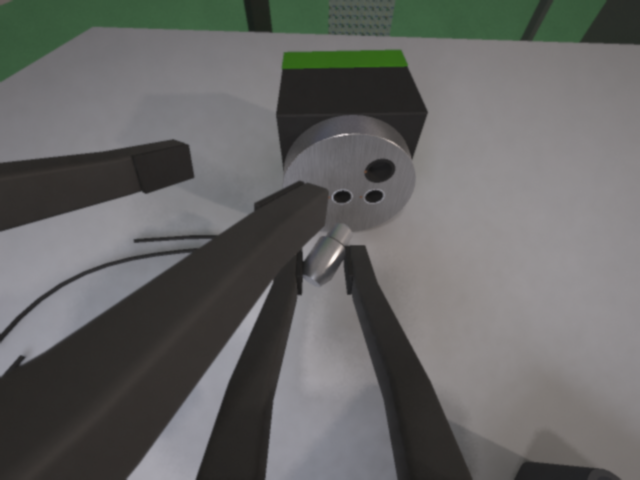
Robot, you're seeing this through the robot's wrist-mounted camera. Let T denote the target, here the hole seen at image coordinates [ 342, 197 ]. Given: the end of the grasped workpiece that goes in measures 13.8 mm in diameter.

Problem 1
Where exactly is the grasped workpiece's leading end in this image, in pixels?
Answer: [344, 228]
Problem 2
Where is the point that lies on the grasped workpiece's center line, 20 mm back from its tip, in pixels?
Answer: [327, 254]
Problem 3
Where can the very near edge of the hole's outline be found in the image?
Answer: [341, 190]
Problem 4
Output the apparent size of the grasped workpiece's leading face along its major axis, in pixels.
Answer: 16
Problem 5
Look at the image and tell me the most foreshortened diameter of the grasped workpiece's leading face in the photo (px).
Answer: 7
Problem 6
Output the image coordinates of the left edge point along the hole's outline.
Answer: [332, 198]
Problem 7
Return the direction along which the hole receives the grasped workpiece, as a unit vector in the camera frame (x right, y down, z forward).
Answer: [0.00, -0.82, 0.58]
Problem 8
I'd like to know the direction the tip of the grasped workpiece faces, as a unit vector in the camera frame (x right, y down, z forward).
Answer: [0.52, -0.78, 0.35]
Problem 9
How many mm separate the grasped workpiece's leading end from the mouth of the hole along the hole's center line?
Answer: 44 mm
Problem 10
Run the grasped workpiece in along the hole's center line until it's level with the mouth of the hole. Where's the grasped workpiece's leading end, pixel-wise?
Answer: [340, 178]
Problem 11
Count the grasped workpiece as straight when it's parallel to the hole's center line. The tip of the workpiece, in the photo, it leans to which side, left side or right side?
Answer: right
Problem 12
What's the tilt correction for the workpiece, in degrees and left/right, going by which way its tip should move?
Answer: 33° left
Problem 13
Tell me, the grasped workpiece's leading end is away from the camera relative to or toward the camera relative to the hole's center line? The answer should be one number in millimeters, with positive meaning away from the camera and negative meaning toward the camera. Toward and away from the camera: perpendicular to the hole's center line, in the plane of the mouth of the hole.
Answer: -18
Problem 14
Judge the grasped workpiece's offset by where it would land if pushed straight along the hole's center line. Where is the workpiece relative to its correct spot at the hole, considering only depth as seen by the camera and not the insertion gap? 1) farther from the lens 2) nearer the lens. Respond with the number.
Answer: 2
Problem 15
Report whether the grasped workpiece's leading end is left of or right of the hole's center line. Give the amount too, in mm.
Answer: 0 mm
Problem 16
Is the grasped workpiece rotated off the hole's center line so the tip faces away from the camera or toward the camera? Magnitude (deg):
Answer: 6 degrees toward
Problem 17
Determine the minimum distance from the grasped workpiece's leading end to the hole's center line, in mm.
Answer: 18
